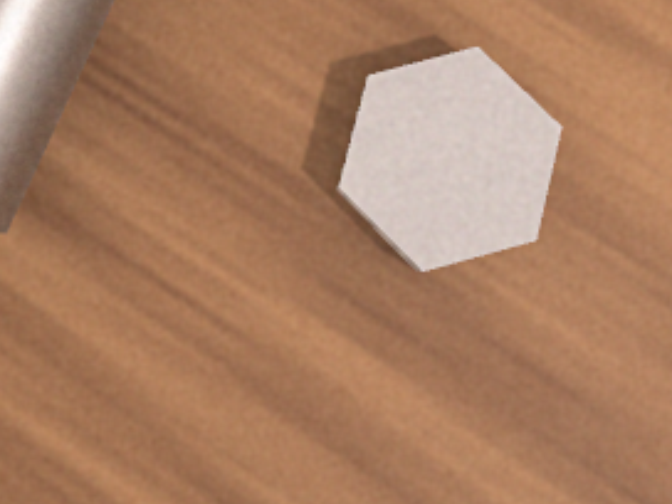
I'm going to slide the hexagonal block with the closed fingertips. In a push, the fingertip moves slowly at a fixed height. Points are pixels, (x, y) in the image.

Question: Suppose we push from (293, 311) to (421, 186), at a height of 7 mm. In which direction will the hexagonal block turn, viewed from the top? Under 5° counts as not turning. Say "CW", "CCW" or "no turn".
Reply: no turn
